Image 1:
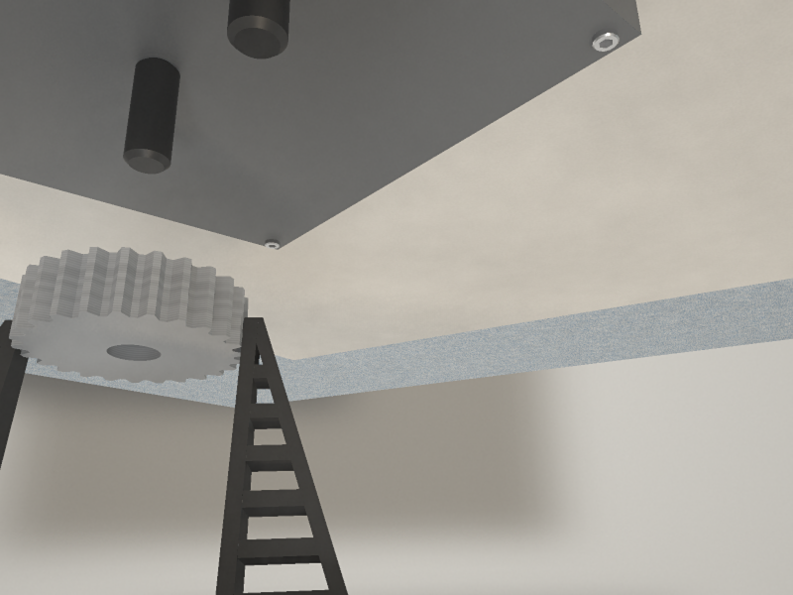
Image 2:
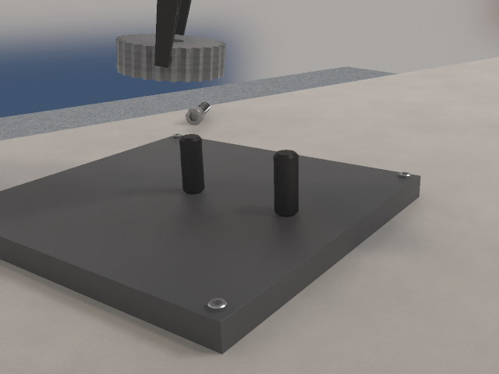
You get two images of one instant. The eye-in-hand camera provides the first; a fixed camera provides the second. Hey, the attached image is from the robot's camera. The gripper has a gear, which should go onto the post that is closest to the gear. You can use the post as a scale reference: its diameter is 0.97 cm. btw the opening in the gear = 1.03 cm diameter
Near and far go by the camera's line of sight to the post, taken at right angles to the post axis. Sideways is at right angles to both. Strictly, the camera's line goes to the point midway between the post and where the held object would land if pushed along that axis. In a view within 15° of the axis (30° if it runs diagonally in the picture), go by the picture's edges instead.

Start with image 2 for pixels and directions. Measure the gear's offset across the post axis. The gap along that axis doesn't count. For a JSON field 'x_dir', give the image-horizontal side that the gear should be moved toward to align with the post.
right
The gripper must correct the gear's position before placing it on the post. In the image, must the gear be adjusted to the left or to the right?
To the right
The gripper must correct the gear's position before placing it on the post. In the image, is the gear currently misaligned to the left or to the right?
To the left
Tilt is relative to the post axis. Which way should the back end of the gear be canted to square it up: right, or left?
It should be canted left.
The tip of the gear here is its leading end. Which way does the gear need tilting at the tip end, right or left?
Right
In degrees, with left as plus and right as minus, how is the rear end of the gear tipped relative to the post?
-5°
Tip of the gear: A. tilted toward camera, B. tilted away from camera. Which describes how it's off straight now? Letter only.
B
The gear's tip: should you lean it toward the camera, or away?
toward
